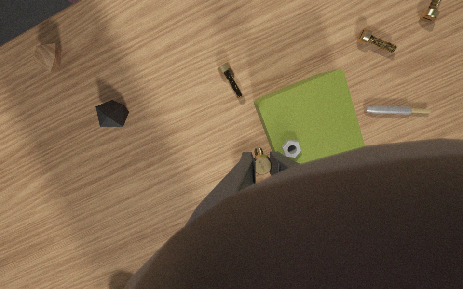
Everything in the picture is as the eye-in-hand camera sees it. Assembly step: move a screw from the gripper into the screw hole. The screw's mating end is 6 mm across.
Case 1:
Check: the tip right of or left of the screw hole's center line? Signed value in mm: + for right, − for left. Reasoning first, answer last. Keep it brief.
Tip at [258, 150], screw hole at [292, 149]
Gap along the axis ≈ 4.5 mm
Pushed straight in, it lands at [257, 149]
Its miss has a component of 34.6 px left
Scale that way ≈ 1.37 px/mm
Offset = 34.6 / 1.37 = 25.3 mm
=> -25.3

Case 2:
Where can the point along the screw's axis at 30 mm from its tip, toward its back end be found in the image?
[262, 166]

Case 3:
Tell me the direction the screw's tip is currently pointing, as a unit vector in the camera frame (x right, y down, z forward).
[0.04, -0.27, 0.96]

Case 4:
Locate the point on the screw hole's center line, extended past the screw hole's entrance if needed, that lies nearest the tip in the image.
[293, 151]
